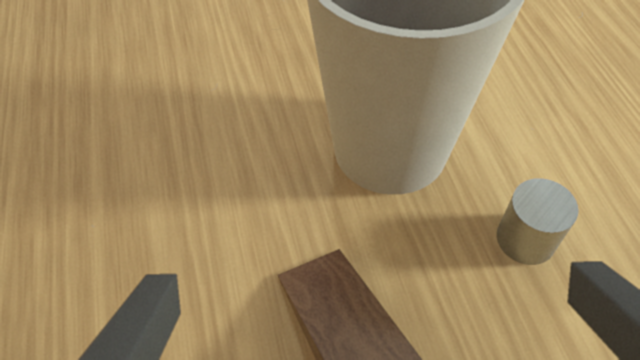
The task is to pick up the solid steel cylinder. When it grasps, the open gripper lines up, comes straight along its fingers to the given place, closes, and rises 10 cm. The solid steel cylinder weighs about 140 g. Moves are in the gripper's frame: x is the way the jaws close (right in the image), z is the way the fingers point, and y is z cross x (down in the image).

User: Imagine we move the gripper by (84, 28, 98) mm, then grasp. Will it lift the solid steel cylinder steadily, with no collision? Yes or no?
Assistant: No
